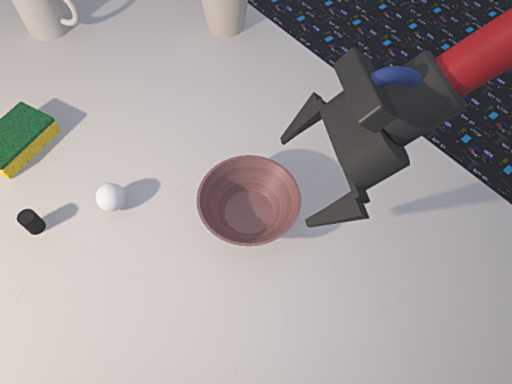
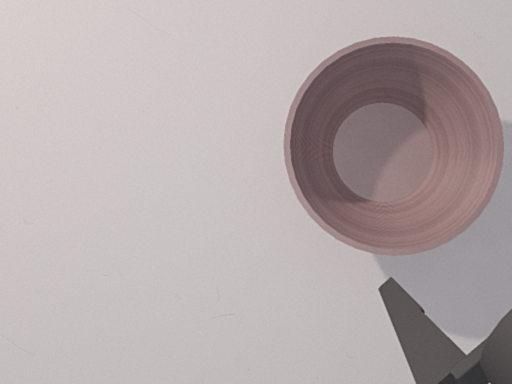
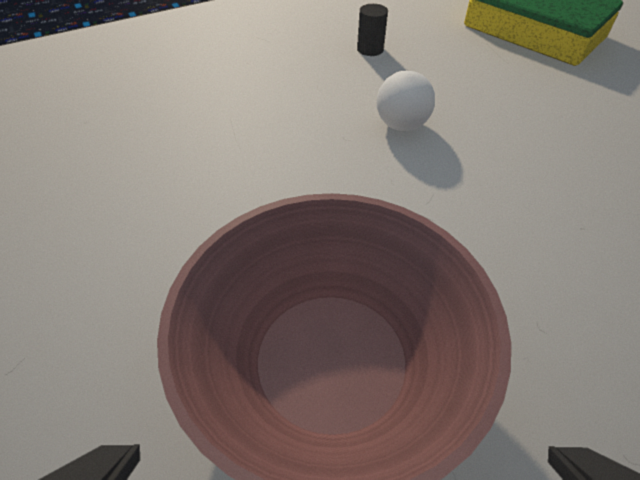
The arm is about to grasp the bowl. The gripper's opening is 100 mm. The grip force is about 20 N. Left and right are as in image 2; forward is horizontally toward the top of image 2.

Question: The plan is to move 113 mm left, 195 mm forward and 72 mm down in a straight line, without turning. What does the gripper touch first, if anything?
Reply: The bowl
